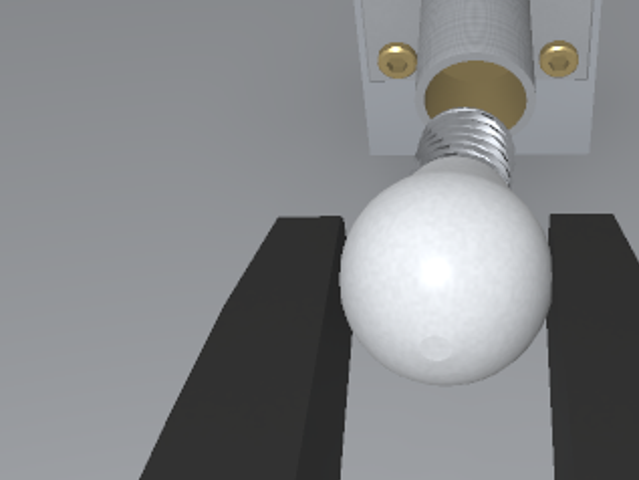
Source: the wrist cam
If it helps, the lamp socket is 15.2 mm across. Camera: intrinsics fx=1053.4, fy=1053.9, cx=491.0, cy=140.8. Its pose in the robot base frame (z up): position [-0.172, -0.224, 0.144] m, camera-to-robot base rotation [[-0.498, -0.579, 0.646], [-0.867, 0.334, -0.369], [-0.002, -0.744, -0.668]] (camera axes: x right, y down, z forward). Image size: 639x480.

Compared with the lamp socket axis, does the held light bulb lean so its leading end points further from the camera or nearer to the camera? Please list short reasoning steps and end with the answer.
If it were straight, the held light bulb would be seen about 42° from end-on
It's seen about 31° from end-on
Its back end leans 42 - 31 = 11° nearer to the camera, so its leading end points further from the camera
Final answer: further

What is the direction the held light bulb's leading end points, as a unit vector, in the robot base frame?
[0.82, -0.54, -0.20]

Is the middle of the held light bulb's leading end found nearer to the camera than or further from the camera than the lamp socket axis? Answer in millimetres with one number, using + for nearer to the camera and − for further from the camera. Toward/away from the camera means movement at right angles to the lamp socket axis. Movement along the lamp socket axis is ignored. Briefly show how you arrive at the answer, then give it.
Leading end at (466, 147), lamp socket at (475, 101)
Gap along the axis ≈ 8.8 mm
Pushed straight in, it lands at (467, 107)
Its miss has a component of 6.0 px further from the camera
Scale that way ≈ 5.18 px/mm
Offset = 6.0 / 5.18 = 1.2 mm
Final answer: -1.2

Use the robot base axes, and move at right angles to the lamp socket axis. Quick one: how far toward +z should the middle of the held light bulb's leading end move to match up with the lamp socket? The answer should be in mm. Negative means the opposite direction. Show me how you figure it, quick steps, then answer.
Move to the right ≈ 1.2 mm, along [-0.49, -0.87, -0.02]
Move further from the camera ≈ -1.2 mm, along [0.01, 0.02, -1.00]
z: 1.2 × -0.02 + -1.2 × -1.0 = 1.2 mm
Final answer: +1.2

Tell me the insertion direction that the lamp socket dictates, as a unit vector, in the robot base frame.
[0.87, -0.49, 0.00]

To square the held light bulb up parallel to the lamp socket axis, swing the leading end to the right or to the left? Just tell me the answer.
left

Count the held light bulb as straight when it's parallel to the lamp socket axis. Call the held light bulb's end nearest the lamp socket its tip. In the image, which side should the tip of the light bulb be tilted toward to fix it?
Left

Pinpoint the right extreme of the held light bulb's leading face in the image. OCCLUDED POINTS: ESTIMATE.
(514, 149)

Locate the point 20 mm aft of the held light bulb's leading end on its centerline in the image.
(454, 228)

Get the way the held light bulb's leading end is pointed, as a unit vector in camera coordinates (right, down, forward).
[0.06, -0.51, 0.86]

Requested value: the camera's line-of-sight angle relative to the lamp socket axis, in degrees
40

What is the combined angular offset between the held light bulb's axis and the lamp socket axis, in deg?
12

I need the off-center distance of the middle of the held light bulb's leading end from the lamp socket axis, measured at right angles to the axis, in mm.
1.7
